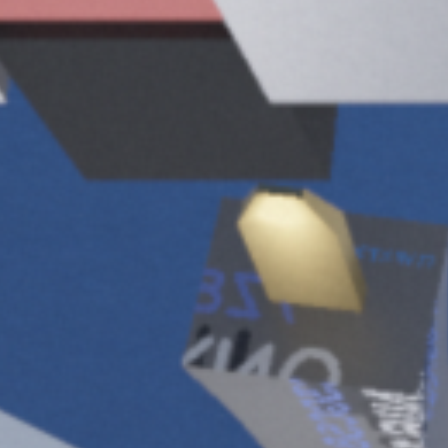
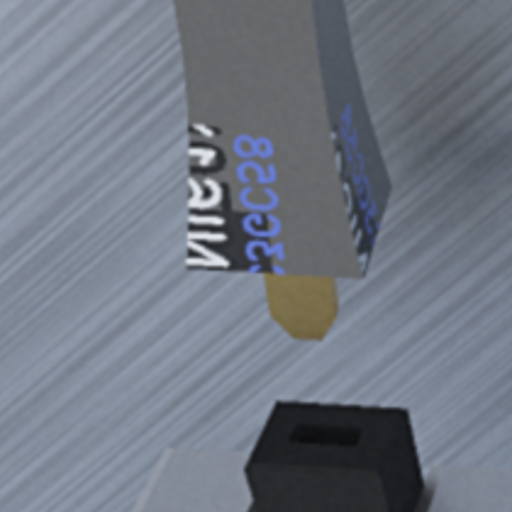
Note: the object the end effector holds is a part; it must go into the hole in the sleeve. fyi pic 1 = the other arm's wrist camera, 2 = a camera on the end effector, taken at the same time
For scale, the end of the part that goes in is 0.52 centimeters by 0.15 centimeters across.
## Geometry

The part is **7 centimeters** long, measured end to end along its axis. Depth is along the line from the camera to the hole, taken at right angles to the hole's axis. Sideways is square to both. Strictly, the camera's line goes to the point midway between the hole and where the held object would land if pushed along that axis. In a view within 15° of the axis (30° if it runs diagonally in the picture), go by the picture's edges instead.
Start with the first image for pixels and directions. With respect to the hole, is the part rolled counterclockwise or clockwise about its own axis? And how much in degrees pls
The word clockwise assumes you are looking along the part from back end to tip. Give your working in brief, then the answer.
Across its tip, its midline runs from (257, 188) to (302, 194)
Matched to the hole, that would run from (257, 190) to (303, 192)
So it's rolled about 5° counterclockwise
So: Counterclockwise, 5 degrees
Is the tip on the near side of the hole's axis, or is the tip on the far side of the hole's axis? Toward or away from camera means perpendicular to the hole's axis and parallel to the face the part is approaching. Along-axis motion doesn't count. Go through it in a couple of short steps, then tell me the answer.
The first image: tip at (280, 191), hole at (219, 112)
The second image: tip at (308, 337), hole at (326, 434)
Let g be the gap along the axis, d the offset away from the first image's camera, and s the offset to the right in the first image
s ≈ 0.6 mm
In the first image it looks 4.8 mm out along the axis: 0.56 g - 0.83 d = 4.8
In the second image it looks 8.0 mm out along the axis: 0.72 g + 0.34 d + 0.61 s = 8.0
Solving: g = 10.1 mm, d = 1.0 mm
So: Far side
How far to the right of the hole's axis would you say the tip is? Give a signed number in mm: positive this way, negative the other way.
0.6
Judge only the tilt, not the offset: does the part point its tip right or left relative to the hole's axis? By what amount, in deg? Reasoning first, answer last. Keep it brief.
Tip at (280, 191)
30 mm back along its center line: (366, 423)
If it were straight, that would be at (412, 419)
The difference has a component of 42.0 px left
At about 16.19 px/mm, that's 42.0 / 16.19 = 2.6 mm
Its back end leans asin(2.6 / 30) = 5° that way, so its tip points right
So: Right, 5 degrees
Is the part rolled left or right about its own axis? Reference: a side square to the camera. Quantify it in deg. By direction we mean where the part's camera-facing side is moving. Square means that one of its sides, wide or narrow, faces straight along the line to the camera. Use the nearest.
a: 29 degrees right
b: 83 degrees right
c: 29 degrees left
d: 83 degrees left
c
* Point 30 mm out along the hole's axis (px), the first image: (372, 370)
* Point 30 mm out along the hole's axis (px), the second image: (251, 151)
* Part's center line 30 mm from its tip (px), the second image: (266, 35)
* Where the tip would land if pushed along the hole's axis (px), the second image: (331, 424)
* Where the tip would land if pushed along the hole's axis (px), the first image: (222, 91)
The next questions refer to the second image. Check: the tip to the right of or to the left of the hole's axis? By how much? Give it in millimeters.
Right, 0.6 mm
